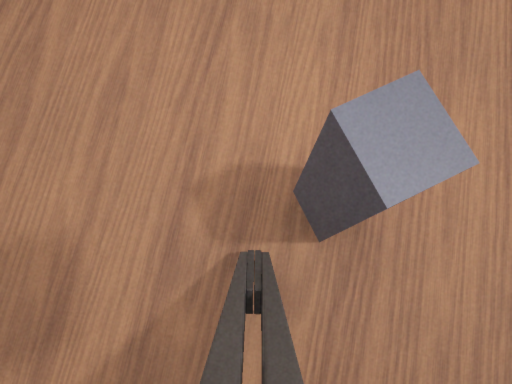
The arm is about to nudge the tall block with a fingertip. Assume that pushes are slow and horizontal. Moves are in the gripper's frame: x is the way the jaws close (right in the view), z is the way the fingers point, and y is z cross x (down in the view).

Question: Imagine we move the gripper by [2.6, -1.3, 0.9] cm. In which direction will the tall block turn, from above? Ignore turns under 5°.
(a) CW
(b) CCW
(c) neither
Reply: b

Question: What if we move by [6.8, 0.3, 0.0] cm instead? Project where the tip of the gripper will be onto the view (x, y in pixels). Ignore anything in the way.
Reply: [432, 272]
